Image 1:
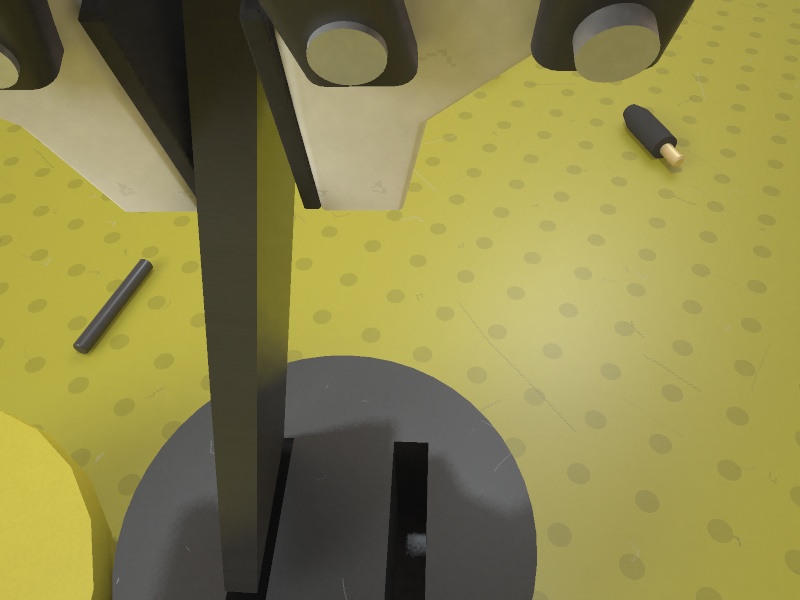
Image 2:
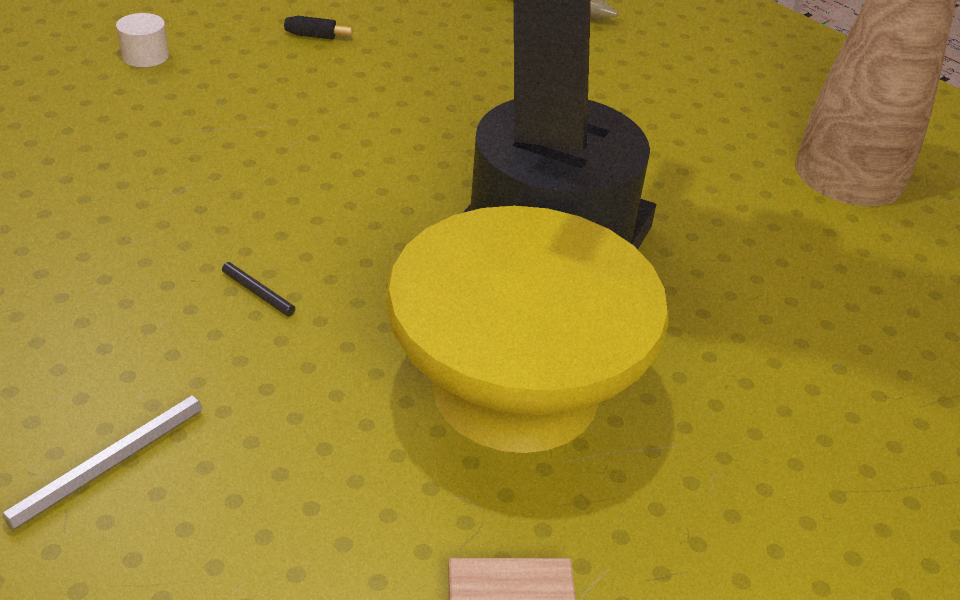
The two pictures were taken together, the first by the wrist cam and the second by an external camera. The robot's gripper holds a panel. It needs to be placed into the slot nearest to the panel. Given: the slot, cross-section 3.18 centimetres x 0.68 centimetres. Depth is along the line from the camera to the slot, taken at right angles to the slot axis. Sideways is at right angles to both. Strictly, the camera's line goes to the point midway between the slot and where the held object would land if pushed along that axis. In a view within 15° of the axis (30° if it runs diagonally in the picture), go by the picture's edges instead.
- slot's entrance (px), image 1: (261, 516)
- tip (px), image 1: (257, 507)
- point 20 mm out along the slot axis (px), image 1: (237, 468)
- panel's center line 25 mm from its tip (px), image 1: (257, 416)
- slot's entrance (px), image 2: (549, 152)
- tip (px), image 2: (550, 144)
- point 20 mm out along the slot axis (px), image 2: (555, 111)
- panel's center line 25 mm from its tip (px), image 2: (550, 86)
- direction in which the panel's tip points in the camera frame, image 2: [0.02, 0.88, 0.48]
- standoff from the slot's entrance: 4.0 mm
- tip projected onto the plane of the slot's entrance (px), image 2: (549, 152)
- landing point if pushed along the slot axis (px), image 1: (261, 515)
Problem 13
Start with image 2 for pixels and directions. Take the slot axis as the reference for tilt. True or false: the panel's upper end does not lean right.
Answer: true
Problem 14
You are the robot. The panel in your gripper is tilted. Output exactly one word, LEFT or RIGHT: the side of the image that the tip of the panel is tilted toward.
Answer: RIGHT
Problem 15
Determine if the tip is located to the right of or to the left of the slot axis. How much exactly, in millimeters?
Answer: left, 0.1 mm
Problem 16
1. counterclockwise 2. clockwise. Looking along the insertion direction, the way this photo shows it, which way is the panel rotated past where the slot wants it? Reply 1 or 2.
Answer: 1
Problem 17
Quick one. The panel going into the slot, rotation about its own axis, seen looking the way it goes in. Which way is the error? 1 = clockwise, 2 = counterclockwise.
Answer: 2
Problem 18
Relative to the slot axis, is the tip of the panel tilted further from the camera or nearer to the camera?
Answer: nearer
